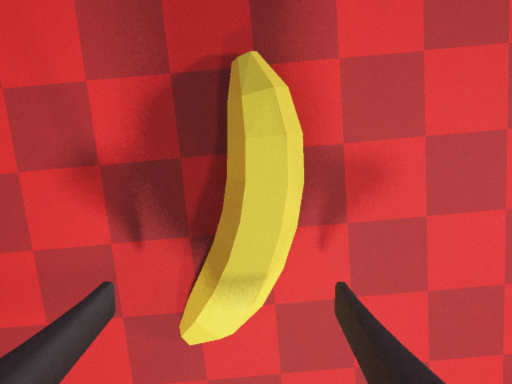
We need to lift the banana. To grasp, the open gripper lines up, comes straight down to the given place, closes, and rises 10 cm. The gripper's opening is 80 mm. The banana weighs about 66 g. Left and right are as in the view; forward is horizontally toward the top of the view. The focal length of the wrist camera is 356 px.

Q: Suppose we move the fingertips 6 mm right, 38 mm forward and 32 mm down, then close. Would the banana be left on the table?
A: No.

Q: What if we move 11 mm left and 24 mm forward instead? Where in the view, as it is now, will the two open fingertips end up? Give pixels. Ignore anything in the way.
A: (80, 232) and (306, 232)

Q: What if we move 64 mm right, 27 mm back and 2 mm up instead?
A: (291, 369) and (506, 368)

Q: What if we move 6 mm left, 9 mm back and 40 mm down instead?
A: (136, 277) and (303, 278)
